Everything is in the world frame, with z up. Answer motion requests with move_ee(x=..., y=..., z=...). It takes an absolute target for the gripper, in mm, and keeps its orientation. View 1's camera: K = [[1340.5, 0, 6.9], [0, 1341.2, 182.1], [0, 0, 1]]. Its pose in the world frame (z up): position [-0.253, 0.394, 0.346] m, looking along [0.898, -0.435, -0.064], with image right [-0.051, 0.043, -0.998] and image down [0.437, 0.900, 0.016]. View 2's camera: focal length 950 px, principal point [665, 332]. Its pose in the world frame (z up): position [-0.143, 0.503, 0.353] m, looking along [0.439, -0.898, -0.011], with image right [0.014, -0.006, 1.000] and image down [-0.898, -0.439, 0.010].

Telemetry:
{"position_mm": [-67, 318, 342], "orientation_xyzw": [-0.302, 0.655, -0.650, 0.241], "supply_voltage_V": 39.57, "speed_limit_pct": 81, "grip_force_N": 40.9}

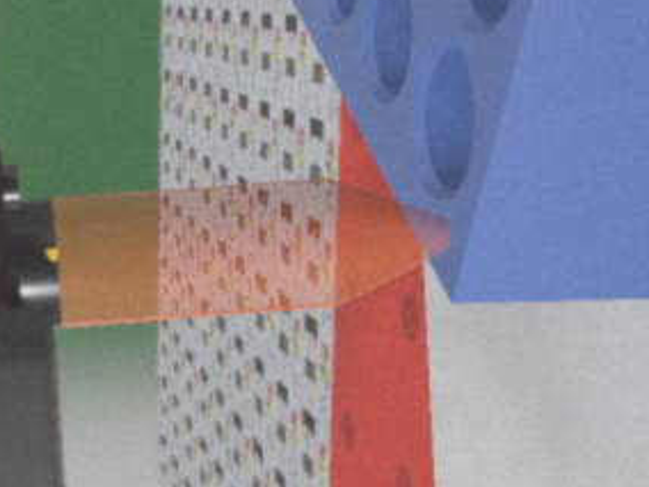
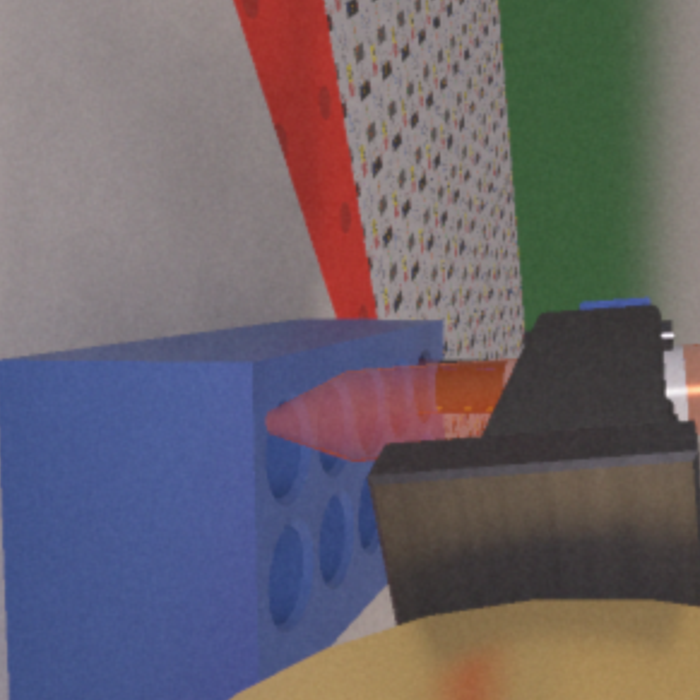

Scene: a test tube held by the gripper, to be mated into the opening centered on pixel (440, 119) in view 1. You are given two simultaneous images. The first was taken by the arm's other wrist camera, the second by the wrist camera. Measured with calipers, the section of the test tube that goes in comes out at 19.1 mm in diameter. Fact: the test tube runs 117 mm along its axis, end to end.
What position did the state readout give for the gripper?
[-67, 318, 342]

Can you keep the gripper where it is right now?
move_ee(x=-67, y=318, z=342)
